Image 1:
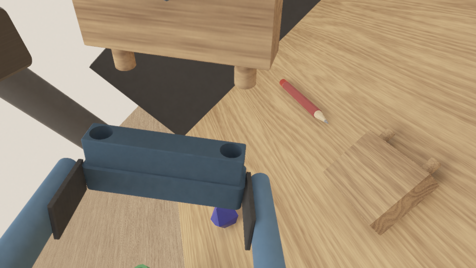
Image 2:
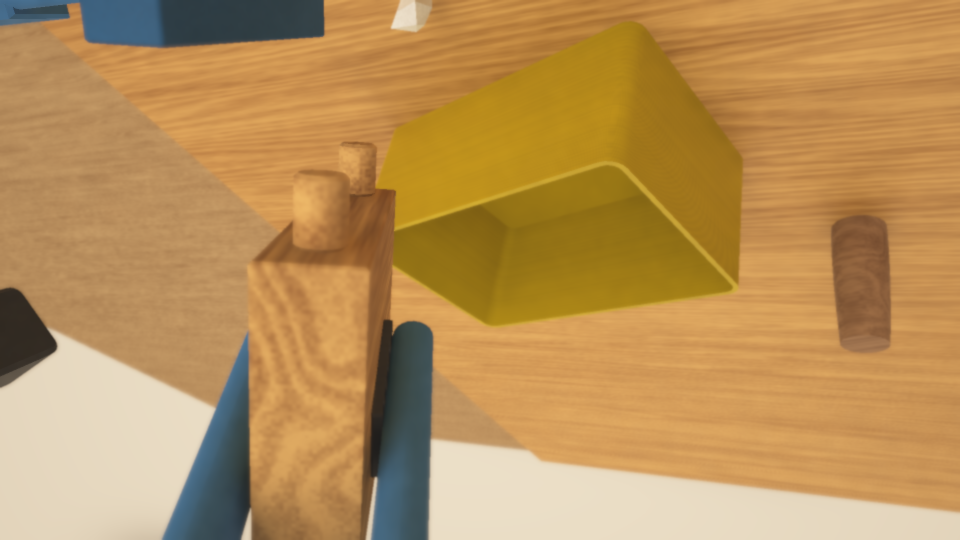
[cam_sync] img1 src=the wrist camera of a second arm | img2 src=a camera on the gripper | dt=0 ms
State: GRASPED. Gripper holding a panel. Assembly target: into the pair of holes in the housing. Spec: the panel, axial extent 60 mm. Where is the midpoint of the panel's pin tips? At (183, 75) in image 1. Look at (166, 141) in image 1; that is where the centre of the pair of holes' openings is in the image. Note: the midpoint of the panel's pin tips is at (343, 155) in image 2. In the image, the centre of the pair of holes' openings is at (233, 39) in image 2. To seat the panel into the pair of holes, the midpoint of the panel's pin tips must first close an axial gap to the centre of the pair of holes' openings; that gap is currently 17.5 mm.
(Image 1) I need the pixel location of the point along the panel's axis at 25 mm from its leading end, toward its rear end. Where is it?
(176, 4)

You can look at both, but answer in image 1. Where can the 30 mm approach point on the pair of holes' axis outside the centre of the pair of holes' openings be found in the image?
(164, 64)

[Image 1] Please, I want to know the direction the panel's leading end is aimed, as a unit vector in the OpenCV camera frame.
[-0.01, 0.79, 0.61]

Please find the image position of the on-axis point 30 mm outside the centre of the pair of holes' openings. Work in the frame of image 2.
(245, 220)

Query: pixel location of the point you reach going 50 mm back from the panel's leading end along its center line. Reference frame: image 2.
(337, 424)

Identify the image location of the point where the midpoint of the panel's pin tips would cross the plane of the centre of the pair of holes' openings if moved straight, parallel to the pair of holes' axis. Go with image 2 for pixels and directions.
(342, 45)

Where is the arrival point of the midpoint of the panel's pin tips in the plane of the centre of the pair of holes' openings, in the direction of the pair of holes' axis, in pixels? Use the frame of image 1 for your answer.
(182, 115)

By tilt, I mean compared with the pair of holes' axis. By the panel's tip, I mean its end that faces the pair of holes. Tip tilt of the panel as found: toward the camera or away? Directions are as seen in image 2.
As found, the tip is tilted 5° away from the camera.

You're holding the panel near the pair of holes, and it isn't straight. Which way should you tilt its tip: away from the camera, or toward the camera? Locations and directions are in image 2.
toward

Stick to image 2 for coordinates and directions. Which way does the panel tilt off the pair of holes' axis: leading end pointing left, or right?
right

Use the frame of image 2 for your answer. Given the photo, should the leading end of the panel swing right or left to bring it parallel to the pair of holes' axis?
left

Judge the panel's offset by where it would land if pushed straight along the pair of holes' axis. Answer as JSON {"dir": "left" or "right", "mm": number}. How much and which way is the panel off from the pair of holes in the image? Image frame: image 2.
{"dir": "right", "mm": 16.6}

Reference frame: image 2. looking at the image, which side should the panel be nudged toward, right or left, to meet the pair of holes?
left

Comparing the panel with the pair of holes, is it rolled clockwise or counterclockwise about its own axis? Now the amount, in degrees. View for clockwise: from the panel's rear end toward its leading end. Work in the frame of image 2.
clockwise, 11°
